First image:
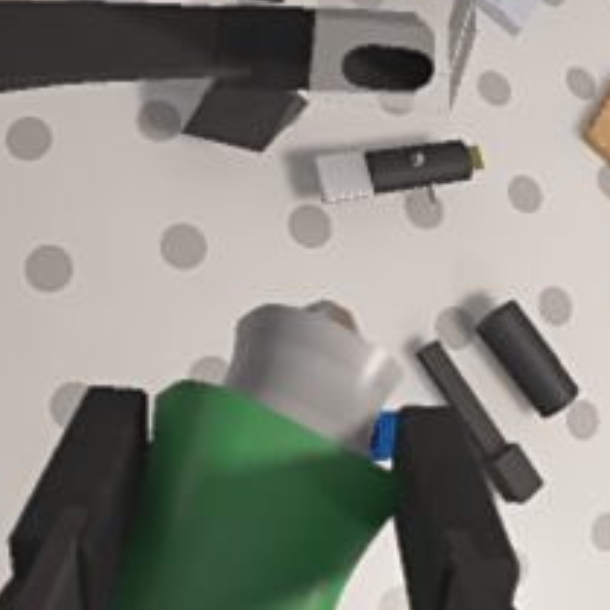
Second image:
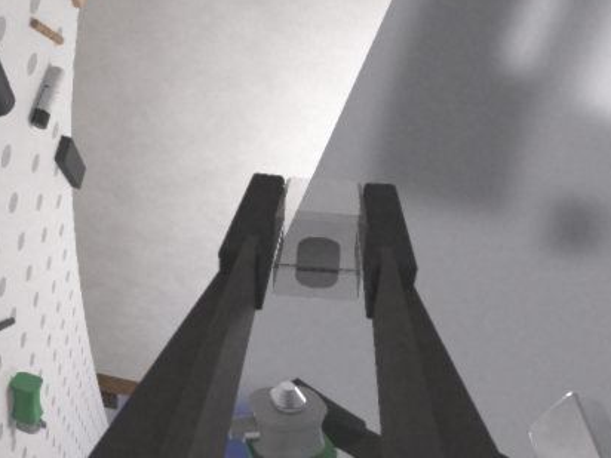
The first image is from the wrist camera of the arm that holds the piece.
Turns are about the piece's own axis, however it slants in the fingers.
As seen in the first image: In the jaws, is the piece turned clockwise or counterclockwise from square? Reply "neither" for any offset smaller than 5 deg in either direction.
Clockwise

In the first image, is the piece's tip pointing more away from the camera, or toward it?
Away

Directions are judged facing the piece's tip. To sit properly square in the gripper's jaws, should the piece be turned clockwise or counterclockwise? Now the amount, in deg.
22.9 deg clockwise
